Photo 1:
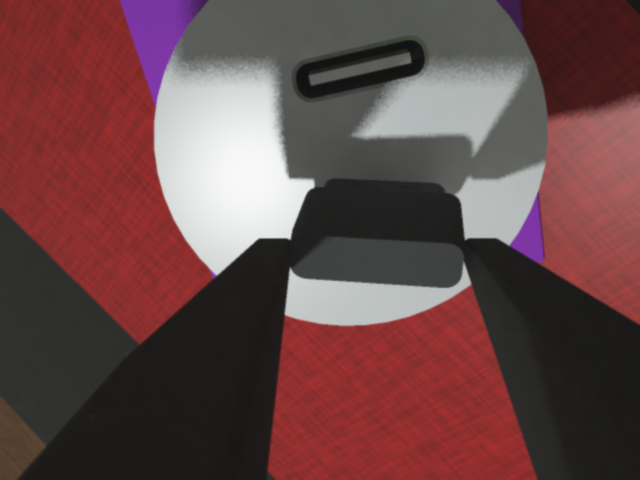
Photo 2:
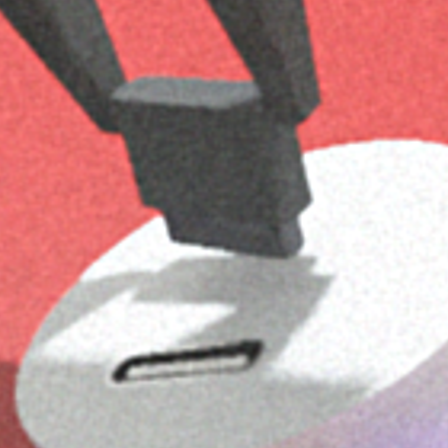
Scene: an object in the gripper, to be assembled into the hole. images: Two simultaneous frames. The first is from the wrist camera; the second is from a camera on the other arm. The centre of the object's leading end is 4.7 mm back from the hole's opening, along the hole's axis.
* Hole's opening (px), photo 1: (359, 69)
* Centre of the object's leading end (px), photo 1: (383, 195)
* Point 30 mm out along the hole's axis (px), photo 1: (366, 92)
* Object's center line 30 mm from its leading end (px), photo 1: (375, 259)
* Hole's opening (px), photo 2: (183, 363)
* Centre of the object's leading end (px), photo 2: (235, 242)
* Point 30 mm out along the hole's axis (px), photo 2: (110, 222)
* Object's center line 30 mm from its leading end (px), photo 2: (197, 96)
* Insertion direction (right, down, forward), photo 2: [0.42, 0.82, 0.39]
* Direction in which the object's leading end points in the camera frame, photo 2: [0.26, 0.87, 0.41]
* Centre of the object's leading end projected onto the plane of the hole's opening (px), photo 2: (245, 262)
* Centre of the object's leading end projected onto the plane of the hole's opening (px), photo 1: (382, 188)
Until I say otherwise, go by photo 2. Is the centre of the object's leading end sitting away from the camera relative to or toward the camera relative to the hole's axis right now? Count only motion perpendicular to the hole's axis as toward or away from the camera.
Away
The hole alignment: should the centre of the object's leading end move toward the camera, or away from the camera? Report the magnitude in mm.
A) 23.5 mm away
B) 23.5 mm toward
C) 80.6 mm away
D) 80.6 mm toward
B
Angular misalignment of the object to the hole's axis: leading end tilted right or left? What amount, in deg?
Left, 9.7°
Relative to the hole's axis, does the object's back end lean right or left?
Right
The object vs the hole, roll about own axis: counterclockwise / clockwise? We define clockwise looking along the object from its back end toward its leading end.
Clockwise
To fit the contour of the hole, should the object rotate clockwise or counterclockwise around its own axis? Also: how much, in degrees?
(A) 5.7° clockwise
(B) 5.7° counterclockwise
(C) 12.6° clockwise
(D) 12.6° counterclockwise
D
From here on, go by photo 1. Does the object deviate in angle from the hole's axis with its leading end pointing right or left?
Right
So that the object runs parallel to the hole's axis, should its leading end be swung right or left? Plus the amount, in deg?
Left, 7.4°
